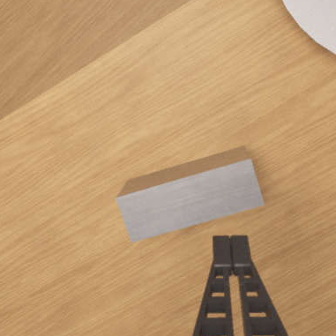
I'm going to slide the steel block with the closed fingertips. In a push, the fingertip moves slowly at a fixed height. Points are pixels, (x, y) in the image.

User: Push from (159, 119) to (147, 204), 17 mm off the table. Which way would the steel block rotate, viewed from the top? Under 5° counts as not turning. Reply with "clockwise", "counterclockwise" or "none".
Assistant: counterclockwise
